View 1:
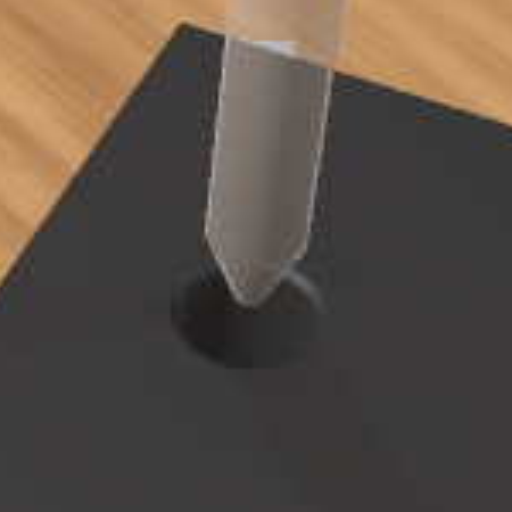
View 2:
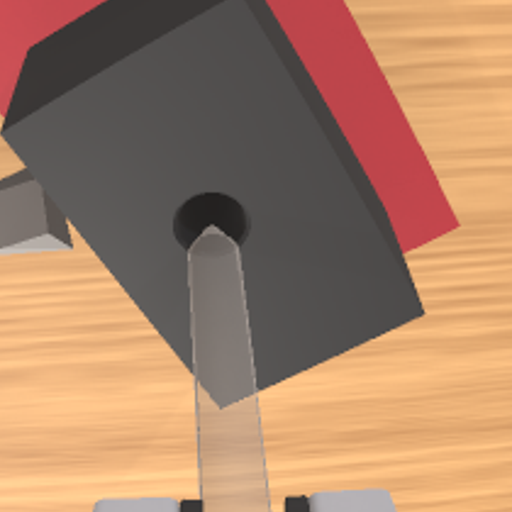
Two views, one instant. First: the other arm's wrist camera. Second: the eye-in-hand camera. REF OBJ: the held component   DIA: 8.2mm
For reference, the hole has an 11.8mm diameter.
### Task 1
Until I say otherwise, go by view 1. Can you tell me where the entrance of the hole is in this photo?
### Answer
[249, 312]
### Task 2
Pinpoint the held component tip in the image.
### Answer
[248, 298]
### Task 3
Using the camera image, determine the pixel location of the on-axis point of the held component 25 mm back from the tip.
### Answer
[278, 64]
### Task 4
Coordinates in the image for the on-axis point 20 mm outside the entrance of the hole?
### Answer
[272, 130]
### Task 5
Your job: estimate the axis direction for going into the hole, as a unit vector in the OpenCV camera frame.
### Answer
[-0.03, 0.75, 0.66]
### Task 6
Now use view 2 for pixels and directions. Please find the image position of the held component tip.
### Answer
[211, 230]
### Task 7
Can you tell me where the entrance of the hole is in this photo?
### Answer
[211, 224]
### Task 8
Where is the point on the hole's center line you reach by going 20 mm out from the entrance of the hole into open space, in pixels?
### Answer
[218, 295]
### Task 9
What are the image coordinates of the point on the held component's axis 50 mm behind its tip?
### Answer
[230, 447]
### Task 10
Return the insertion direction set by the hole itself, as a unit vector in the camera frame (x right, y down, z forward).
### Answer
[-0.02, -0.60, 0.80]
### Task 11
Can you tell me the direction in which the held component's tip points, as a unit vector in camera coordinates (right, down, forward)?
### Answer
[-0.02, -0.60, 0.80]
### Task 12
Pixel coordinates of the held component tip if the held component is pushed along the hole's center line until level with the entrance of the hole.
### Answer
[211, 225]
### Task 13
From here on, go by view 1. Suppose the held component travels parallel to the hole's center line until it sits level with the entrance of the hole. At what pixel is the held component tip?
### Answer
[246, 312]
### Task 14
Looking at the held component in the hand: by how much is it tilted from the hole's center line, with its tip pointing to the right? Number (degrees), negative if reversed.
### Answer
0
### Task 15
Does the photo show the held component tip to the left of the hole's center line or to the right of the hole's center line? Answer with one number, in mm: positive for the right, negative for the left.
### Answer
-0.2
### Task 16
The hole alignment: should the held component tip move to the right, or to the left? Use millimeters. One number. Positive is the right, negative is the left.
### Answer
0.2
